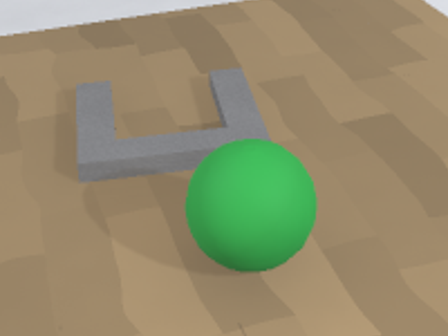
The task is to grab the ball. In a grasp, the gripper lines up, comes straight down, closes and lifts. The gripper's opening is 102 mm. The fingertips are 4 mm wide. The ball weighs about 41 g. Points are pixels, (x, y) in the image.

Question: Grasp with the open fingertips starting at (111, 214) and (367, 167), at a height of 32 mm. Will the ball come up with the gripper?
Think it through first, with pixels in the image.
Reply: Way in: clear.
The fingers overlap it by 19 mm from their tips.
Width at the pads: 48 mm
Once gripped, the pads press on it about 10° from head-on.
Weight: about 41 g
Center of mass: (251, 204), 2 mm horizontally from the middle of where it's gripped
The pads can hold that.
Answer: Yes.
